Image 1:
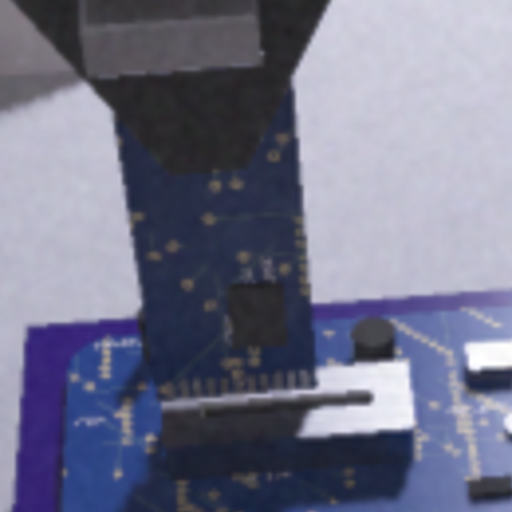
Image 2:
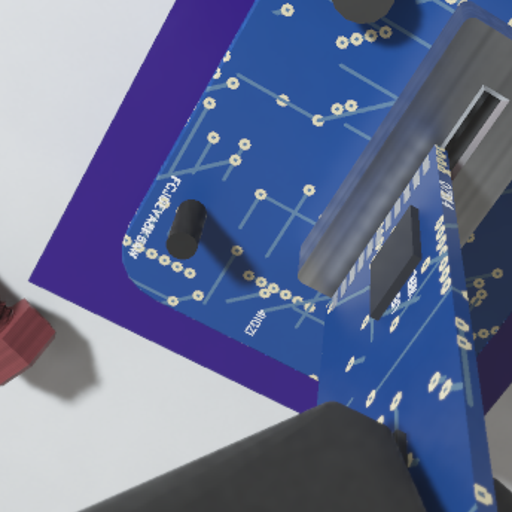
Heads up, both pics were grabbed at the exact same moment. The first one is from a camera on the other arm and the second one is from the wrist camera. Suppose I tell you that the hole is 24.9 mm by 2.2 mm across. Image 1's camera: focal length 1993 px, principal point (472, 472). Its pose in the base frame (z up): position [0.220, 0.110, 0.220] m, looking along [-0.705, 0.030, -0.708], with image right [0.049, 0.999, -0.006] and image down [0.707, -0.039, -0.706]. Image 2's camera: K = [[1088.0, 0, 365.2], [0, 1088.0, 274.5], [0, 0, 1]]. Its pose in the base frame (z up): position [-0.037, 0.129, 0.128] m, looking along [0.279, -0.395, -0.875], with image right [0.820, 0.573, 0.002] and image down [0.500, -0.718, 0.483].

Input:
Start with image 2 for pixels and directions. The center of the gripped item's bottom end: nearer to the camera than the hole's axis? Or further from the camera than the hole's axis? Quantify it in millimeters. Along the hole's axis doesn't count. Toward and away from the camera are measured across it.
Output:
further, 4.6 mm
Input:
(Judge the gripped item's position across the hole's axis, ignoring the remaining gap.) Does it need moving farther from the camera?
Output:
No.
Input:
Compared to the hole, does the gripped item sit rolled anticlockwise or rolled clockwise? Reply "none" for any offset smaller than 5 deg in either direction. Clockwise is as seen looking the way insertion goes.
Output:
none
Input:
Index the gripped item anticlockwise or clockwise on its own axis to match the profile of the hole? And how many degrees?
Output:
clockwise, 1 deg
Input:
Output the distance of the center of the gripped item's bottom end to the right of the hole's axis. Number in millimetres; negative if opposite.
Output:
-5.8
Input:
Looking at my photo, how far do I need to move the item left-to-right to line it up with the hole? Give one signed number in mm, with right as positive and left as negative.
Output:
+5.8 mm
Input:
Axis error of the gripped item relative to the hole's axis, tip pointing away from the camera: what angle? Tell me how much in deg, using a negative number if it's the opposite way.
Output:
1
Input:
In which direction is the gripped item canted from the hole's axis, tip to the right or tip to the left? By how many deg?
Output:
right, 1 deg
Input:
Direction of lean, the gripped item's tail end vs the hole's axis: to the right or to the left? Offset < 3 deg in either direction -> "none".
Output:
none
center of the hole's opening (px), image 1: (286, 403)
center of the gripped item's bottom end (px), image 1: (238, 392)
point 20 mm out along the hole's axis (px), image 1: (276, 301)
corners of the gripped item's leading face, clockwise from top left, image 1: (157, 396), (318, 382), (318, 389), (157, 403)
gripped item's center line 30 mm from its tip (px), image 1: (219, 233)
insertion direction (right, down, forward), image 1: [0.01, 0.71, 0.71]
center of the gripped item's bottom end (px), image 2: (384, 230)
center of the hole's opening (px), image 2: (431, 185)
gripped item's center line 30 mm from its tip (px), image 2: (384, 374)
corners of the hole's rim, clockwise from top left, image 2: (485, 92), (501, 102), (382, 271), (366, 263)
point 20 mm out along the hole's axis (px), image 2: (442, 269)
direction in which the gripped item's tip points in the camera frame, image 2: [0.01, -0.47, 0.88]
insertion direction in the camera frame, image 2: [0.00, -0.48, 0.88]
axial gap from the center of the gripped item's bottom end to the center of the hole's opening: 1.2 mm
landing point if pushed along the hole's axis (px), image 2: (384, 226)
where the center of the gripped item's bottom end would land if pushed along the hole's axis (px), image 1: (238, 398)
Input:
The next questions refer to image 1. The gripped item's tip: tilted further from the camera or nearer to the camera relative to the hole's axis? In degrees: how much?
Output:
nearer, 1 deg
